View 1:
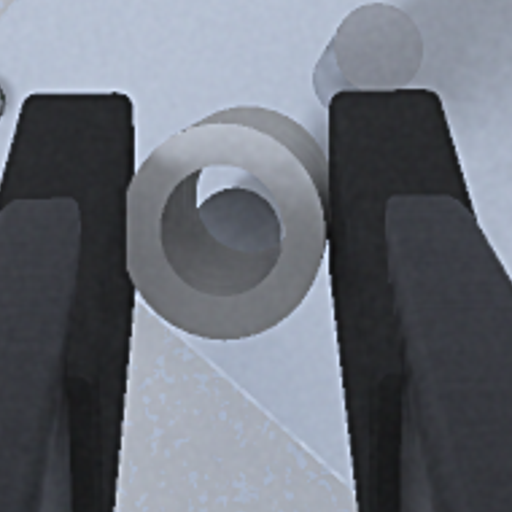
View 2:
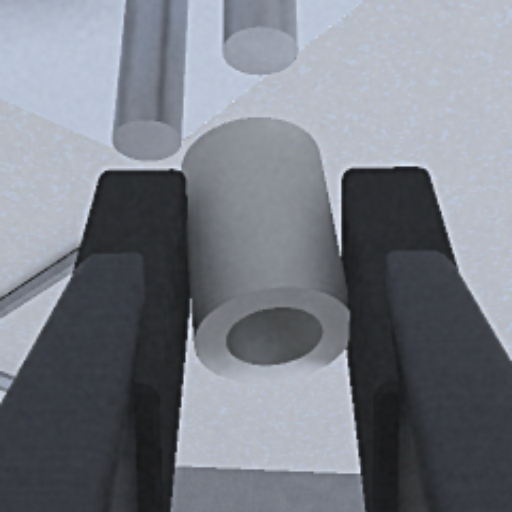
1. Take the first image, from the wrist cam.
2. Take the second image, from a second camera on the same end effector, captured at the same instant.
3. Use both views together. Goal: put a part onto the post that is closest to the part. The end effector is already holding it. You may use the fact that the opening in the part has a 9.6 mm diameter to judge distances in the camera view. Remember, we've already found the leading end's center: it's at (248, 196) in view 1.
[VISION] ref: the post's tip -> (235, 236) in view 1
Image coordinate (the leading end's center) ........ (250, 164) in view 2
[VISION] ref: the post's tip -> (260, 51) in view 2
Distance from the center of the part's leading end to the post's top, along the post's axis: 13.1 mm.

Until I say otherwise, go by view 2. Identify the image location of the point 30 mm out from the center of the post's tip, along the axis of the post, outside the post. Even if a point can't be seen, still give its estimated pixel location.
(262, 288)
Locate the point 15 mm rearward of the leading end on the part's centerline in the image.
(266, 278)
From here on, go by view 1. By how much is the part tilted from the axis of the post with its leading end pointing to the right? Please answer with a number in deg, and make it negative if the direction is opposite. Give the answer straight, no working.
6
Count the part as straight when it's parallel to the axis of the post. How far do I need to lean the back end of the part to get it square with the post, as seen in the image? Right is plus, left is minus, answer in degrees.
6°
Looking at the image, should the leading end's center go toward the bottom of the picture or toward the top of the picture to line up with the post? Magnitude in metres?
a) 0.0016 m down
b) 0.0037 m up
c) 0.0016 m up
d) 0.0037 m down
d
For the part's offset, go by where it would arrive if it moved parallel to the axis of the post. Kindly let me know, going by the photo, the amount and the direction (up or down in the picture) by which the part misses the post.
Up, 3.7 mm
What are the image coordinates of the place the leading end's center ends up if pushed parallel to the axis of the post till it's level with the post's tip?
(247, 196)
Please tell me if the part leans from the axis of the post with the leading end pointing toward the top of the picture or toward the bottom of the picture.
up
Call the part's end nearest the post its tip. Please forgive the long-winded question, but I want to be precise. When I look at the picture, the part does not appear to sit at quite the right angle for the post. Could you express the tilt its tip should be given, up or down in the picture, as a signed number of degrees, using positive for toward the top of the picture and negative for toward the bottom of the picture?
-7°
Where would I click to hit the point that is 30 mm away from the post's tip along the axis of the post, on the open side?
(236, 244)
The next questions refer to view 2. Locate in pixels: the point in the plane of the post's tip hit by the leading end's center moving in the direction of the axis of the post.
(250, 70)
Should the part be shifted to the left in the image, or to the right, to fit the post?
It should be shifted to the right.
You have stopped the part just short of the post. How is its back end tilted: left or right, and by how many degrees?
Right, 6°
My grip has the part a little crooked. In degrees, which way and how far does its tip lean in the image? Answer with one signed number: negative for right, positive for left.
6°
